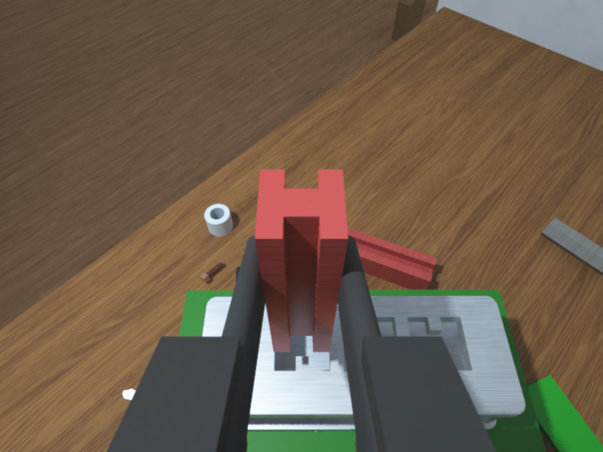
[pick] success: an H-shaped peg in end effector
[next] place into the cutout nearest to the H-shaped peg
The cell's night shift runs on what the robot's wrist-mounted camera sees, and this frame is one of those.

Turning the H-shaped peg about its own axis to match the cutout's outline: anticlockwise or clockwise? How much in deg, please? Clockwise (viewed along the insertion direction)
0°

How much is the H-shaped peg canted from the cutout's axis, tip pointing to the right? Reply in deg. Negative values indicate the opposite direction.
0

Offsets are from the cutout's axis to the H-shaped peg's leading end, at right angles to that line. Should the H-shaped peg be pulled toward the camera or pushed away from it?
pushed

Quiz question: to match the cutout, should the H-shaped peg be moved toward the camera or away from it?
Away from it
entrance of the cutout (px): [302, 343]
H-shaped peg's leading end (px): [301, 325]
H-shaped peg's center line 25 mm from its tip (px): [301, 304]
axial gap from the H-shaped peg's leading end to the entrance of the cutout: 2.96 cm
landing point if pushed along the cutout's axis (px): [301, 346]
